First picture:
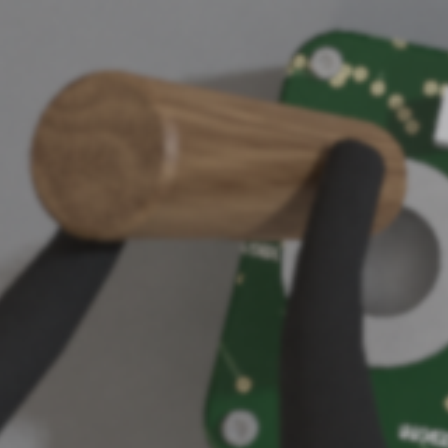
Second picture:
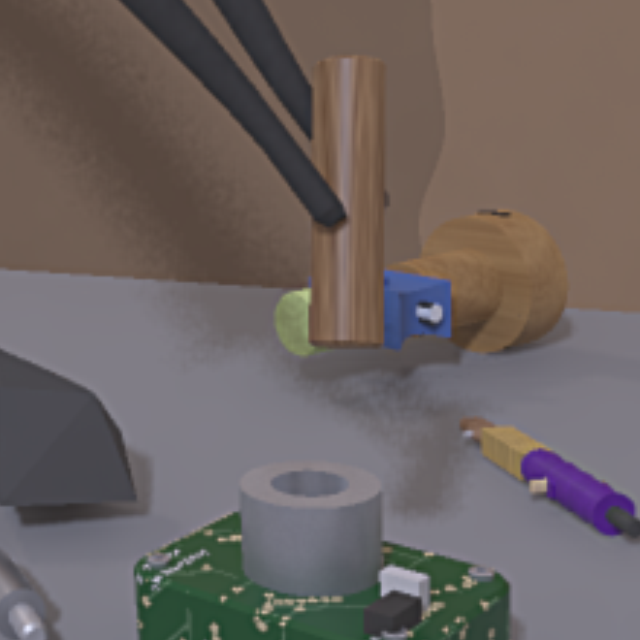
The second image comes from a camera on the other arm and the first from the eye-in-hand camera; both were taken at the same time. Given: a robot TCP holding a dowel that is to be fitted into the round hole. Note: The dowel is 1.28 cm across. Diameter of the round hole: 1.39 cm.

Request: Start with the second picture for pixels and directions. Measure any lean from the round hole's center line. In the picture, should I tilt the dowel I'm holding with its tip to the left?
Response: No

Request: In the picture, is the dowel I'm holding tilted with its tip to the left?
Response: Yes

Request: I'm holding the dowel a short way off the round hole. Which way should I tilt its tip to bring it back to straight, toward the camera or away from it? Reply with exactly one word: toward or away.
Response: away

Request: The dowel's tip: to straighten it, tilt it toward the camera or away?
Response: Away, by 18.4°.

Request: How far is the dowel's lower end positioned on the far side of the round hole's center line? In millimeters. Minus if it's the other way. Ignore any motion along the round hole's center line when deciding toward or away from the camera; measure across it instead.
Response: 0

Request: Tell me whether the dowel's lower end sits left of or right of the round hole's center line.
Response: Right

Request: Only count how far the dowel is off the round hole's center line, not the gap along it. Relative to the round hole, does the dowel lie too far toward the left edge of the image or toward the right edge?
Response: It lies too far toward the right edge.
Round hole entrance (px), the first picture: (384, 259)
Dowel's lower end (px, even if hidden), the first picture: (354, 180)
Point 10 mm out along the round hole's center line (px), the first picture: (380, 253)
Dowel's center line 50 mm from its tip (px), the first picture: (111, 154)
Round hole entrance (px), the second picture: (309, 483)
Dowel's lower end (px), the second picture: (345, 347)
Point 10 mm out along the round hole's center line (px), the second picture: (307, 430)
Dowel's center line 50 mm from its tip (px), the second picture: (349, 73)
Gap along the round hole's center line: 26 mm
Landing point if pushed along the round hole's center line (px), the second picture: (349, 484)
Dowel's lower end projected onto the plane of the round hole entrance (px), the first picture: (367, 205)
